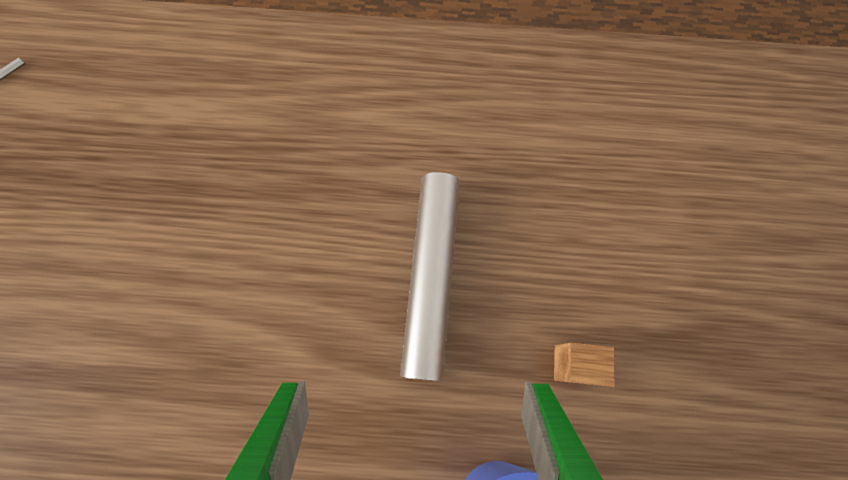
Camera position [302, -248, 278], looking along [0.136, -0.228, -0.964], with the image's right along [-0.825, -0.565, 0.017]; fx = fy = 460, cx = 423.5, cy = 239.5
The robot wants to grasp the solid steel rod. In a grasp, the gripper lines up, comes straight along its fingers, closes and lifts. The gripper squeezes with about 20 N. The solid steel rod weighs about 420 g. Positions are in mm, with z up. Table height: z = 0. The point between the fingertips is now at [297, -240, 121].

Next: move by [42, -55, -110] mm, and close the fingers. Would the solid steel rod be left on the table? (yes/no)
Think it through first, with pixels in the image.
Open fingertips: [351, 263] and [469, 263]
Their height above the table: 11 mm
Way in: clear.
The fingers overlap it by 23 mm from their tips.
Width at the pads: 23 mm
Once gripped, the pads press on it head-on.
Weight: about 420 g
Center of mass: [431, 273]
The pads can hold that.
Answer: no
